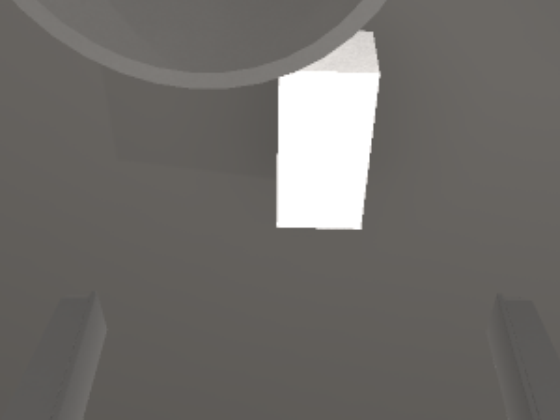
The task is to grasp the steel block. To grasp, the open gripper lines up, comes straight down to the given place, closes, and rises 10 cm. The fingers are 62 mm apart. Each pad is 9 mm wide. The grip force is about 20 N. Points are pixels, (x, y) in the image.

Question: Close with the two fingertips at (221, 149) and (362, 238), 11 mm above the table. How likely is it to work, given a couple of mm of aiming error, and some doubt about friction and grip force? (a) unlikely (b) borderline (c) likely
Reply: a
